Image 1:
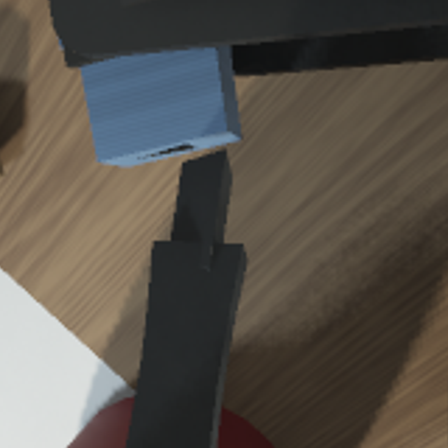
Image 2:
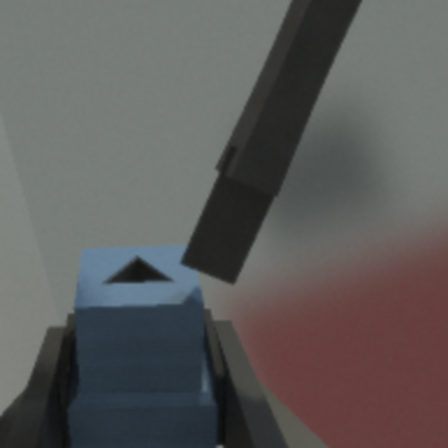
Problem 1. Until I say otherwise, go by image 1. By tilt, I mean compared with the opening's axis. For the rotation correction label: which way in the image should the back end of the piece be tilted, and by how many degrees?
Right, 16°
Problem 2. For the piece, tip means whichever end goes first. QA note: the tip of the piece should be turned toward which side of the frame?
Left
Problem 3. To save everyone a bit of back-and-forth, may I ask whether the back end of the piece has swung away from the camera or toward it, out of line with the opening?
Toward
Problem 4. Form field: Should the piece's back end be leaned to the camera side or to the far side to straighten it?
The back end should be leaned 23° to the far side.
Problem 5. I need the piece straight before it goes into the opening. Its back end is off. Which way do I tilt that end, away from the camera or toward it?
Away from the camera.
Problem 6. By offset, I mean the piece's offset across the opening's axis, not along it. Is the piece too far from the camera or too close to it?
Too close to the camera, by 8.2 mm.
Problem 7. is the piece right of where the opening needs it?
yes
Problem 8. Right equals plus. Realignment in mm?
-4.6 mm
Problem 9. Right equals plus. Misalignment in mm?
4.6 mm
